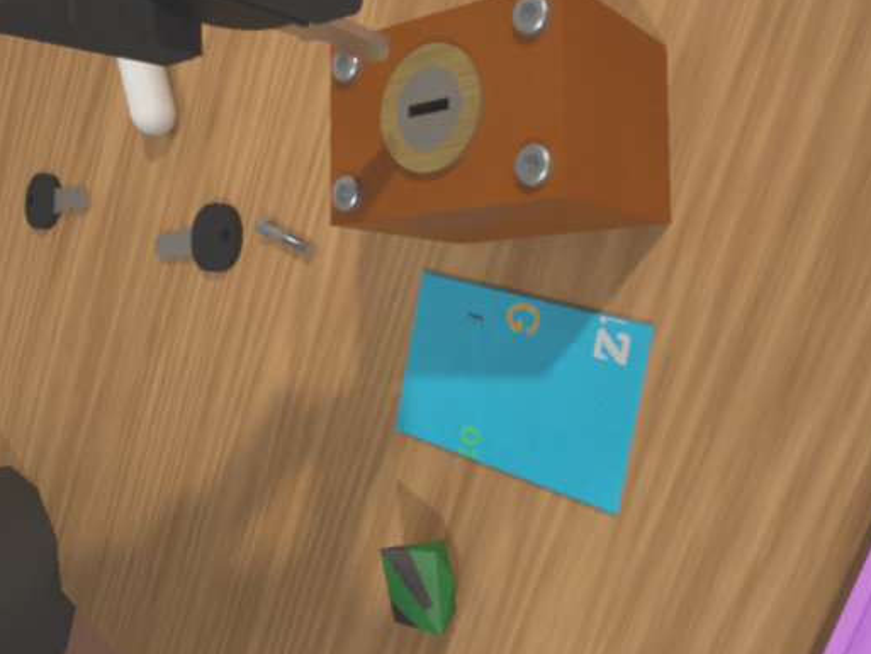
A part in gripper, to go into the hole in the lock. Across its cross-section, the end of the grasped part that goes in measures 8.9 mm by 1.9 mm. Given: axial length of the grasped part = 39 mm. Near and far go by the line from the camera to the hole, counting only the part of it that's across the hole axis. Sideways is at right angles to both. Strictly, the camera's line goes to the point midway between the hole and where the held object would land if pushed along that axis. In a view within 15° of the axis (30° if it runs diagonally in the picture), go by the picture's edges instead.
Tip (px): (380, 54)
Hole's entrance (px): (428, 107)
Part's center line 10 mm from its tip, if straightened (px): (334, 36)
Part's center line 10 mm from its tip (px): (335, 35)
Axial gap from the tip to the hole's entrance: 13 mm
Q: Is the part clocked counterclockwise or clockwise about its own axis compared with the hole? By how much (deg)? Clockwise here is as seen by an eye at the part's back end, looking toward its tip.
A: Clockwise, 0.3°
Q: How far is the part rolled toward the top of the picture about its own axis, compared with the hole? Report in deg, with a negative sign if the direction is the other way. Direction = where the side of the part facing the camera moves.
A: -0.3
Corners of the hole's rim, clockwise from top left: (408, 105), (448, 96), (449, 109), (408, 118)
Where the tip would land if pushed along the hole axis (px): (432, 74)
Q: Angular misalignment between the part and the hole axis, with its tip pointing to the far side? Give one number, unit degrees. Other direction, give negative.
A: 0.9
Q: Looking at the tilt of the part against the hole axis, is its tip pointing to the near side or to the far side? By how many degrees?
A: Far side, 0.9°
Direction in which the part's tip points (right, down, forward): [0.53, 0.05, 0.85]
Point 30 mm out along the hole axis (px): (292, 61)
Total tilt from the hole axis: 1.4°
